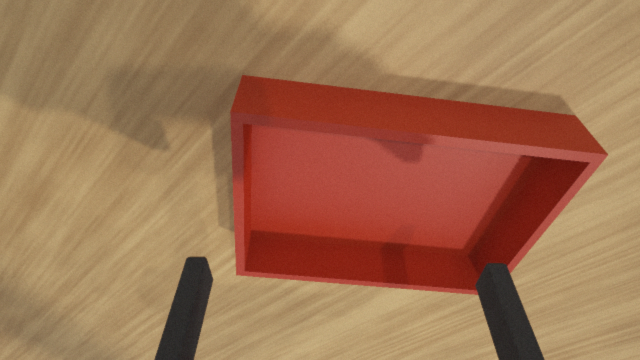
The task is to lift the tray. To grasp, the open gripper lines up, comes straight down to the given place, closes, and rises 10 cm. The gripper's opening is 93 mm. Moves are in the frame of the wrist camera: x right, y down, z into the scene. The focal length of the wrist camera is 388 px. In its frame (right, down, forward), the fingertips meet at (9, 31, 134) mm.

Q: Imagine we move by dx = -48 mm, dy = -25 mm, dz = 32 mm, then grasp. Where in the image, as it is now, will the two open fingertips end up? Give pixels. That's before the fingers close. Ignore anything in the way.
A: (121, 192) and (337, 197)

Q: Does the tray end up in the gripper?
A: Yes

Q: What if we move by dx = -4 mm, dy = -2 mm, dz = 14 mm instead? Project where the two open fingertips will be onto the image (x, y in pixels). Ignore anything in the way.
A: (212, 253) and (454, 258)

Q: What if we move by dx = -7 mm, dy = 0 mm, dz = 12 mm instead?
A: (200, 259) and (446, 264)

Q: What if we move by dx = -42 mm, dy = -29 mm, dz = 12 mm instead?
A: (108, 184) and (355, 189)

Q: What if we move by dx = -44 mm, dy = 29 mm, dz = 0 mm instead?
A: (84, 349) and (353, 354)
